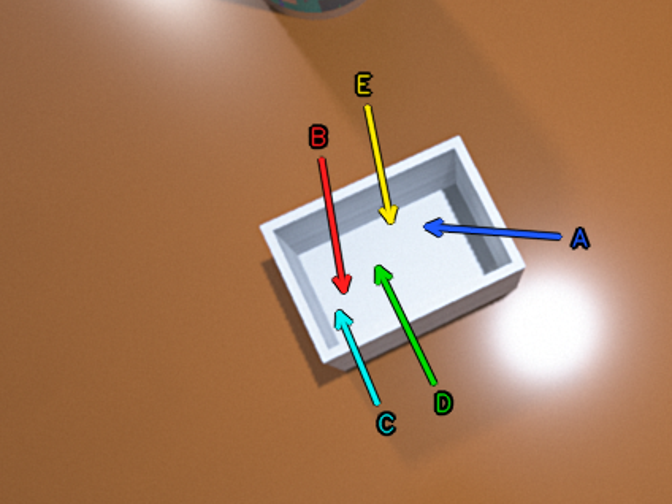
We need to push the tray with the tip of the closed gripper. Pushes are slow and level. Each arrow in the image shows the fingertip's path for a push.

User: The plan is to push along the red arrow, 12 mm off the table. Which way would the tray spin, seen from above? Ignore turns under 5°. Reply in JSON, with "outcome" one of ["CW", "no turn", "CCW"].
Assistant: {"outcome": "CCW"}
